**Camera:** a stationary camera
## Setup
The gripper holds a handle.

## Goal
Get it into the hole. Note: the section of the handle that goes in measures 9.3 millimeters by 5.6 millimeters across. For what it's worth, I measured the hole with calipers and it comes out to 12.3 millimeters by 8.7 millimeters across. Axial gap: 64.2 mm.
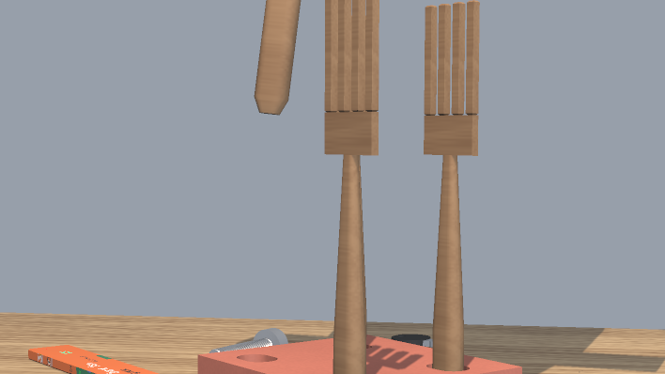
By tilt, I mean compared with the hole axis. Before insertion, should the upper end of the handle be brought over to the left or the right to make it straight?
left
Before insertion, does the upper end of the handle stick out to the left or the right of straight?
right
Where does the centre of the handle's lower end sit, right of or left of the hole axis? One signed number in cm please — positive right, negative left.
+0.31
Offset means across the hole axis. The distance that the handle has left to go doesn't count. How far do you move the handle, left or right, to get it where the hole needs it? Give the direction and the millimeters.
3.1 mm left
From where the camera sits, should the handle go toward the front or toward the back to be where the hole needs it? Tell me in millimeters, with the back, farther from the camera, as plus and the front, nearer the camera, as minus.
-3.2 mm
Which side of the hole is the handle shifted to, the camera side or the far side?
The far side, 3.2 mm.
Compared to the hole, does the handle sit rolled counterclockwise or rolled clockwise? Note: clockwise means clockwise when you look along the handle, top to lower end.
counterclockwise
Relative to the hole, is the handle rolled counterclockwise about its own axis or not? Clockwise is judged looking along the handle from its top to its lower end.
yes
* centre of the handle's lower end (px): (269, 113)
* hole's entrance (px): (257, 358)
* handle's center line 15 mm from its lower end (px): (276, 57)
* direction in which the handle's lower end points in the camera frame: [-0.12, 0.99, -0.01]
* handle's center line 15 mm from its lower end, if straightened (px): (269, 56)
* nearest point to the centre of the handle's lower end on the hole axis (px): (257, 113)
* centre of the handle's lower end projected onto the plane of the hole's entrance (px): (269, 355)
